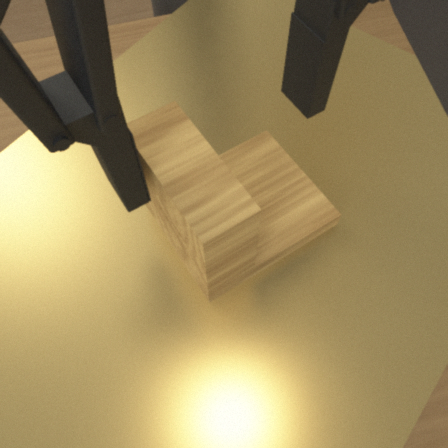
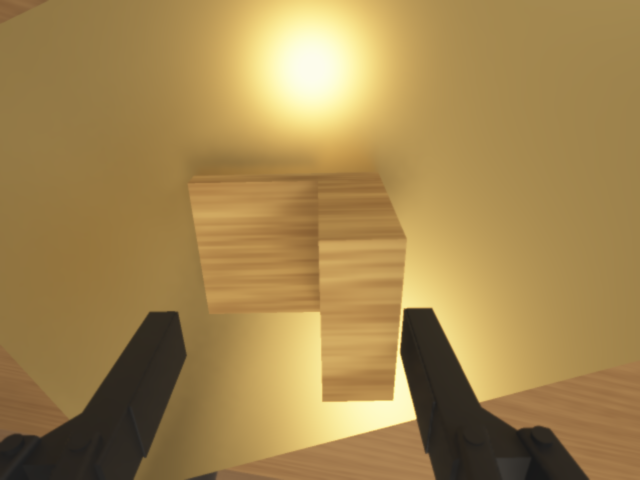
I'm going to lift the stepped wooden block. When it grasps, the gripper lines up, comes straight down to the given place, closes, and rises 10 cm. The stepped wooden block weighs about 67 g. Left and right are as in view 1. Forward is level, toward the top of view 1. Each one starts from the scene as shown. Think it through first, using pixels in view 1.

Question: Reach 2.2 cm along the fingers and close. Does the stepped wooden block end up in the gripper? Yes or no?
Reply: Open fingertips: [148, 211] and [288, 137]
Their height above the table: 2.3 cm
Way in: clear.
The fingers overlap it by 3.6 cm from their tips.
Width at the pads: 2.4 cm
Once gripped, the pads press on it head-on.
Weight: about 67 g
Center of mass: [211, 204], 1.6 cm horizontally from the middle of where it's gripped
The pads can hold that.
Answer: Yes

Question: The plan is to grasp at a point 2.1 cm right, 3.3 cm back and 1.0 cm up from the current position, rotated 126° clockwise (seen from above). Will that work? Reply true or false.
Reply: Open fingertips: [277, 296] and [277, 117]
Their height above the table: 5.5 cm
Way in: clear.
The fingers overlap it by 0.4 cm from their tips.
They meet a corner or a slope.
That's too steep for friction to hold.
Answer: false

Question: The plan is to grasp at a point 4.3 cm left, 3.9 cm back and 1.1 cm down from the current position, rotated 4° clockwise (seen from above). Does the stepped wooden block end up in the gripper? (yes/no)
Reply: Open fingertips: [18, 281] and [196, 200]
Their height above the table: 3.5 cm
Way in: a finger hits the stepped wooden block at [182, 147].
Answer: no

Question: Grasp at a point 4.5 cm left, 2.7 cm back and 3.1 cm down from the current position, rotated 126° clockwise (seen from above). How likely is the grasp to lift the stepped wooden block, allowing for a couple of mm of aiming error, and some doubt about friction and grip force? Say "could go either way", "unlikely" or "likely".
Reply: Open fingertips: [105, 316] and [132, 165]
Their height above the table: 1.4 cm
Way in: clear.
The fingers overlap it by 4.5 cm from their tips.
They only catch its edge, so the first finger pushes it aside.
Answer: unlikely

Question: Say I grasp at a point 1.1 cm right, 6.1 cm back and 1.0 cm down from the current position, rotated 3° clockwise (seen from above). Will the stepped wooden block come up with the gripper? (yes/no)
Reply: Open fingertips: [158, 338] and [333, 244]
Their height above the table: 3.5 cm
Way in: clear.
Between the pads: nothing. They close 0.5 cm to the side of it.
Answer: no

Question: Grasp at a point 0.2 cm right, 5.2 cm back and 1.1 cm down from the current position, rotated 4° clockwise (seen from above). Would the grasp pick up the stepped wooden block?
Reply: Open fingertips: [135, 314] and [309, 228]
Their height above the table: 3.4 cm
Way in: clear.
The fingers overlap it by 2.6 cm from their tips.
Width at the pads: 2.3 cm
Once gripped, the pads press on it head-on.
Weight: about 67 g
Center of mass: [211, 204], 3.0 cm horizontally from the middle of where it's gripped
The pads can hold that.
Answer: Yes.

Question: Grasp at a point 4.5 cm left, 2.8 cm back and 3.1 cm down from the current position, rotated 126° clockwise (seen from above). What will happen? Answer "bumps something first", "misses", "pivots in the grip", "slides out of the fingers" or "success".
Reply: Open fingertips: [106, 318] and [133, 166]
Their height above the table: 1.5 cm
Way in: clear.
The fingers overlap it by 4.5 cm from their tips.
They meet a corner or a slope.
That's too steep for friction to hold.
Answer: slides out of the fingers
